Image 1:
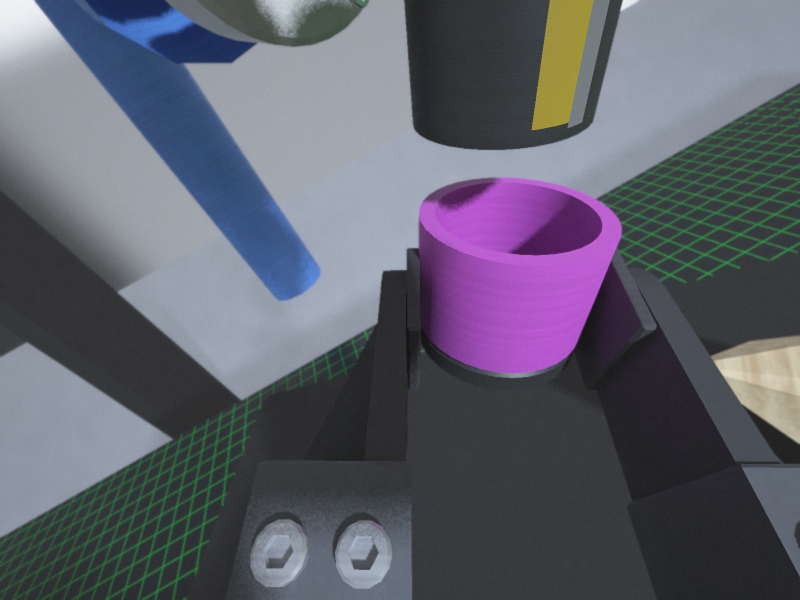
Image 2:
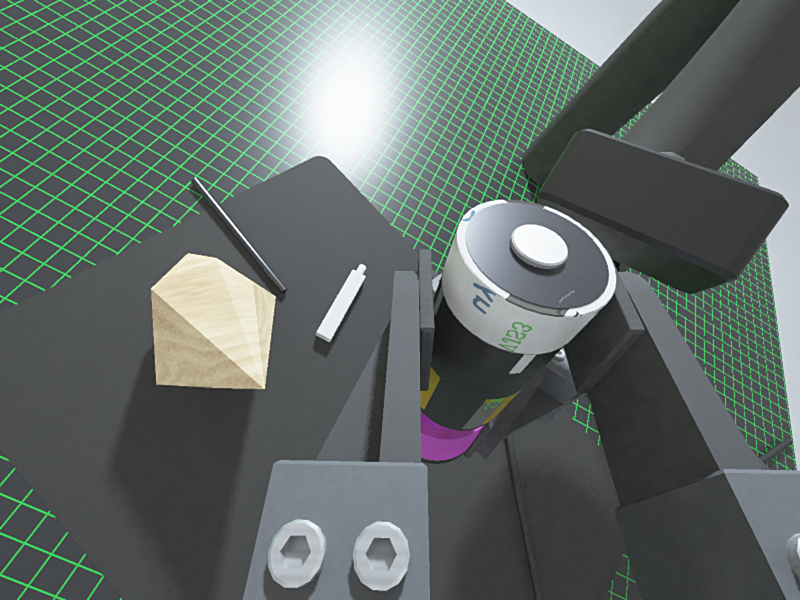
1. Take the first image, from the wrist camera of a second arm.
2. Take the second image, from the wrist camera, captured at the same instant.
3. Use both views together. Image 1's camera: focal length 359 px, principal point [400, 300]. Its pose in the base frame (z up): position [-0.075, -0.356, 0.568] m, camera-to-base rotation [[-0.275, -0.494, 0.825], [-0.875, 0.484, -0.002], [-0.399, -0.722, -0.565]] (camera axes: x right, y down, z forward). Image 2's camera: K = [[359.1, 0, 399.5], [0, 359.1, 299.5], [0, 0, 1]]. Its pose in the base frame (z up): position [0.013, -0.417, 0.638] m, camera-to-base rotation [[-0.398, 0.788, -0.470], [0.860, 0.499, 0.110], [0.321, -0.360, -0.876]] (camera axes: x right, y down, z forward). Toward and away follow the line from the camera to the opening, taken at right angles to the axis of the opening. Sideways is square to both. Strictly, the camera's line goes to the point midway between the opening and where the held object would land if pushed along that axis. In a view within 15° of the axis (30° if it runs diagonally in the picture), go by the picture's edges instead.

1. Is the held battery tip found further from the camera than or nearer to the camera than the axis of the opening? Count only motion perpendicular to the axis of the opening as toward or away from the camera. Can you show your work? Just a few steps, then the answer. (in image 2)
Image 2: tip at [455, 382], opening at [443, 385]
Image 1: tip at [498, 119], opening at [514, 212]
Let g be the gap along the axis, d the offset away from image 2's camera, and s the offset to the right in image 2
s ≈ 2.9 mm
In image 2 it looks 2.0 mm out along the axis: 0.44 g + 0.9 d - 0.03 s = 2.0
In image 1 it looks 13.2 mm out along the axis: 0.91 g - 0.34 d - 0.24 s = 13.2
Solving: g = 13.6 mm, d = -4.4 mm
Answer: Nearer
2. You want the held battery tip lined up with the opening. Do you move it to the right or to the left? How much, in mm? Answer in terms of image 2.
2.9 mm left
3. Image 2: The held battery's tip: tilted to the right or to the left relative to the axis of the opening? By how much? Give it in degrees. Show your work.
Tip at [455, 382]
50 mm back along its center line: [536, 249]
If it were straight, that would be at [507, 246]
The difference has a component of 29.0 px to the right
At about 6.49 px/mm, that's 29.0 / 6.49 = 4.5 mm
Its rear end leans asin(4.5 / 50) = 5° that way, so its tip points to the left
Answer: 5 degrees left
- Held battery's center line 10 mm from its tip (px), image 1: [505, 38]
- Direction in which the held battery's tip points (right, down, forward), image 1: [0.10, 0.73, 0.67]
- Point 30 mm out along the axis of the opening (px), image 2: [460, 333]
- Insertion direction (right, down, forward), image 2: [-0.05, 0.61, 0.79]
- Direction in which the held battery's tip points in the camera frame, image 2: [-0.14, 0.61, 0.78]
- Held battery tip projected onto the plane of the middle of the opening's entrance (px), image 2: [447, 402]
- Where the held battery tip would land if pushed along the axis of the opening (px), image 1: [486, 204]
